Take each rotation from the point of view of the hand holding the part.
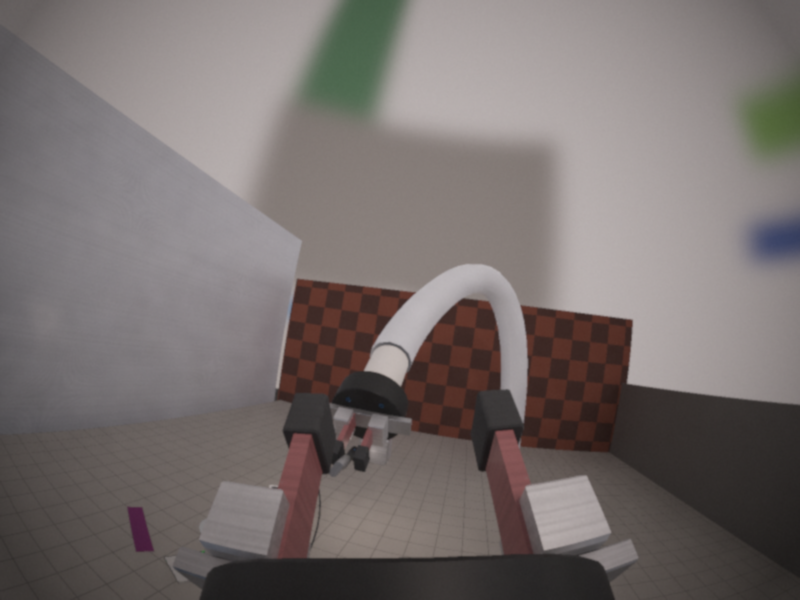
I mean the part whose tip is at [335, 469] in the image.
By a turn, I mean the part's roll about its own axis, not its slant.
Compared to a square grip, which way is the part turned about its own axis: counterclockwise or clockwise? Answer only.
Counterclockwise
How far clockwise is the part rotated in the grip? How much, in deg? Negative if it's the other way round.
-28
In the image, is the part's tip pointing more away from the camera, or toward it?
Toward
